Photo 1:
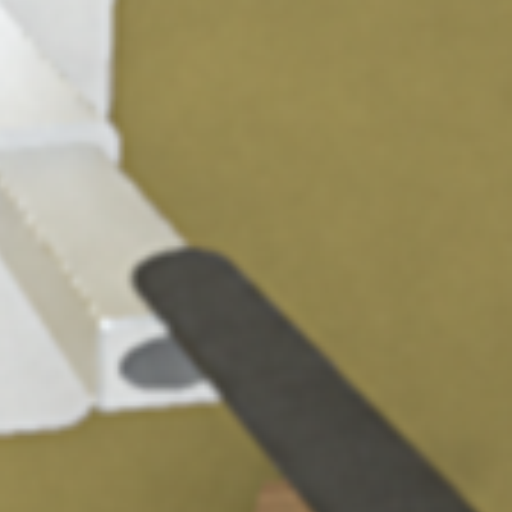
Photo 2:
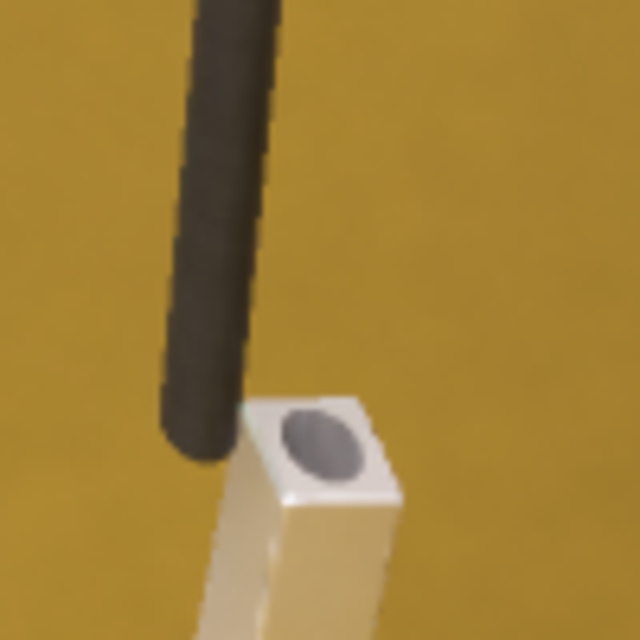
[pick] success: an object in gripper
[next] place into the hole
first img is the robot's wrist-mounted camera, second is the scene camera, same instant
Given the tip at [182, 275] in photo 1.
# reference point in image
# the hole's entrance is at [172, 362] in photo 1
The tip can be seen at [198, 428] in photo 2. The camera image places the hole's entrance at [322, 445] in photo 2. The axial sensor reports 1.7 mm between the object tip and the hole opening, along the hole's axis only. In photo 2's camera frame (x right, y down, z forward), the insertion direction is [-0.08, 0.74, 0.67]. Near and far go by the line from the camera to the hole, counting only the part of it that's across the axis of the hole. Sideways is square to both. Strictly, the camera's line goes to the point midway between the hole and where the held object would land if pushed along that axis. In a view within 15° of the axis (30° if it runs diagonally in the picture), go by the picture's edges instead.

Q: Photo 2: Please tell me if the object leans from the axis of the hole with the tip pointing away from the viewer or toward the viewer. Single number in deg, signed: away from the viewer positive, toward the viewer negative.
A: 5.1
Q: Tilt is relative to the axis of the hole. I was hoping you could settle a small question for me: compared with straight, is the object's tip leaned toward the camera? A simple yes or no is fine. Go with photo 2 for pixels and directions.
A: No
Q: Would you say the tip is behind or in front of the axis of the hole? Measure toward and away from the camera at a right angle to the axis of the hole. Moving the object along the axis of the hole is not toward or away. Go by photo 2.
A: In front
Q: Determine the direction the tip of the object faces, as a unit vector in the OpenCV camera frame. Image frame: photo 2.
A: [0.01, 0.69, 0.72]
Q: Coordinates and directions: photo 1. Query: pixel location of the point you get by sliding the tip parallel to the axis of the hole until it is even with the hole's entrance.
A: [173, 264]
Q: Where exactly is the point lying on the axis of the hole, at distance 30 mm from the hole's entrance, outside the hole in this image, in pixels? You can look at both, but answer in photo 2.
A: [408, 15]
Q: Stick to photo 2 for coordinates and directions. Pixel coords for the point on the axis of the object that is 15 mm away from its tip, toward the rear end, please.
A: [217, 227]
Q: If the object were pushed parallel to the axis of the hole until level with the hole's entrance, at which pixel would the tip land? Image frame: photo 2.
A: [193, 452]
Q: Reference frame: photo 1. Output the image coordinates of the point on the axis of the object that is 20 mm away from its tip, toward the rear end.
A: [285, 391]
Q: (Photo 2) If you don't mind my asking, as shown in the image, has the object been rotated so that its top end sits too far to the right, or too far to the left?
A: Its top end sits 3.9° too far to the left.
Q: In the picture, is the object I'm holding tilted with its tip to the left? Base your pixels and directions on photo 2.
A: No
